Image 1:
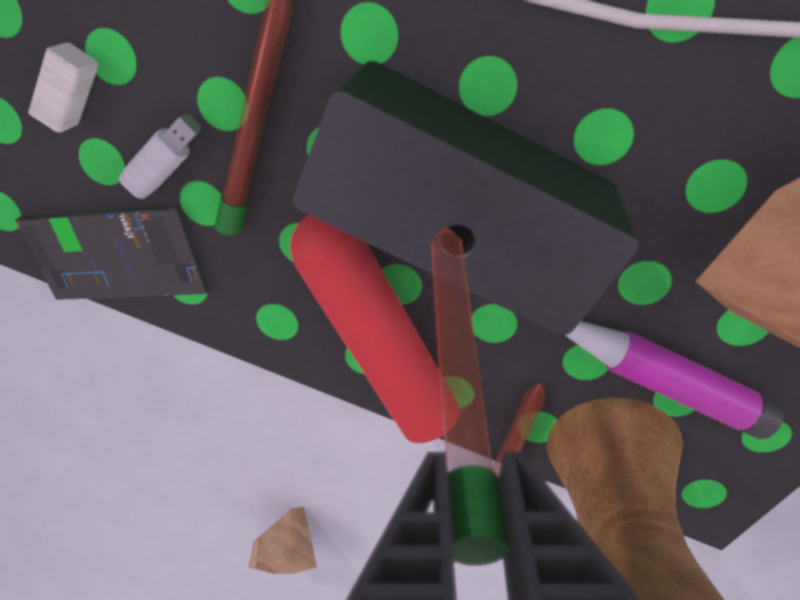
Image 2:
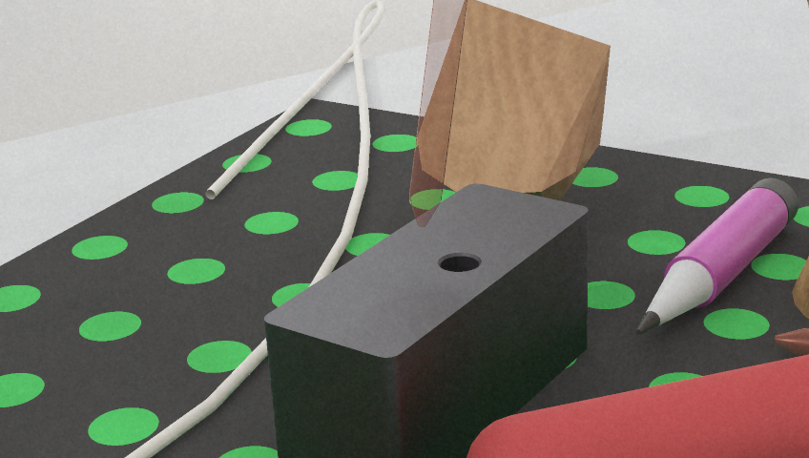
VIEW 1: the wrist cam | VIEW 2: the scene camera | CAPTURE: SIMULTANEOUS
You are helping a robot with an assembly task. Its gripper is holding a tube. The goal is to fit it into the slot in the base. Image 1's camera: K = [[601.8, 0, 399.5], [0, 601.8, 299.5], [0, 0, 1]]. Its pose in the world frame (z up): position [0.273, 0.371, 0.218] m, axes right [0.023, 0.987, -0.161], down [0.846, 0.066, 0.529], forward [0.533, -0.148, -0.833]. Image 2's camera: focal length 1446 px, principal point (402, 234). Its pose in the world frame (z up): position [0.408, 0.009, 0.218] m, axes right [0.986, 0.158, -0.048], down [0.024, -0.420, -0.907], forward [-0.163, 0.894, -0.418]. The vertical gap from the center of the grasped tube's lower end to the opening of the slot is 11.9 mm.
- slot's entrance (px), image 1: (457, 241)
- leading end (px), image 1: (445, 230)
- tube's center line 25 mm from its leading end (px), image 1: (450, 283)
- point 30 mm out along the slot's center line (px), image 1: (448, 290)
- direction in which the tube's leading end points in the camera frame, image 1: [0.00, -0.65, 0.76]
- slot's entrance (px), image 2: (459, 262)
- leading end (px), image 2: (421, 225)
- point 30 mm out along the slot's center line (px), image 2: (456, 159)
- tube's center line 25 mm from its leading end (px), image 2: (433, 135)
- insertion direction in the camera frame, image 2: [0.05, 0.91, 0.42]
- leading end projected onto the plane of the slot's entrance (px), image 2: (423, 265)
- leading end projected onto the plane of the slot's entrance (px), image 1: (448, 213)
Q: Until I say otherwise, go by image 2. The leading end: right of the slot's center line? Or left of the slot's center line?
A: left
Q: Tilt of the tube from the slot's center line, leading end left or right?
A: left
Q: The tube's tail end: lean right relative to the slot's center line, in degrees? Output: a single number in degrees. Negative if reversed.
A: 9
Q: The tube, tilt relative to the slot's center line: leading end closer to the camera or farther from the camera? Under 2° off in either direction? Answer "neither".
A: closer
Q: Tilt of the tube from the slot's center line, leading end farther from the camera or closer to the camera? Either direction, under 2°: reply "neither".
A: closer
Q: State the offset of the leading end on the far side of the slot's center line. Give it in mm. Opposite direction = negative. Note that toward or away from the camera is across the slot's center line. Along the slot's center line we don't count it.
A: -2
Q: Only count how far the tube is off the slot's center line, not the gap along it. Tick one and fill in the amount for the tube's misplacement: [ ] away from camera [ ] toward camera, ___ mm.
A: Toward camera, 2 mm
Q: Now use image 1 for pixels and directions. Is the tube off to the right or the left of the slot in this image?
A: The left
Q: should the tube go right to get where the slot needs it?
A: yes
